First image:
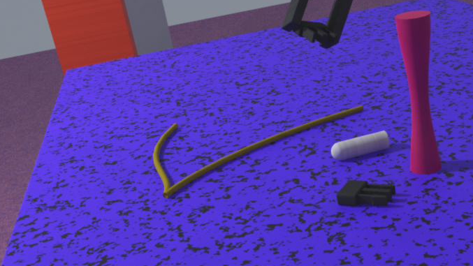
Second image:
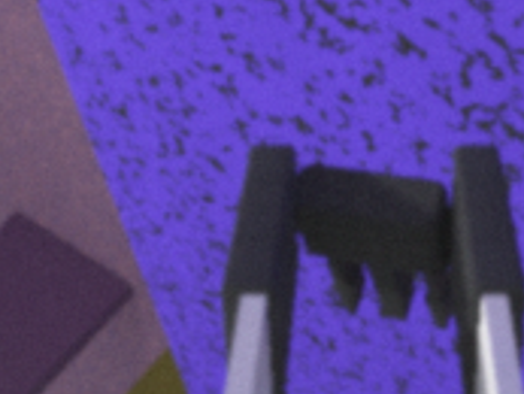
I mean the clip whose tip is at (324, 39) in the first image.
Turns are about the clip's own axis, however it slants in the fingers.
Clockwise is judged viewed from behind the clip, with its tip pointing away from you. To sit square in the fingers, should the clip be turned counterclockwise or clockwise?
counterclockwise
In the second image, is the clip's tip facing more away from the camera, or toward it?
away
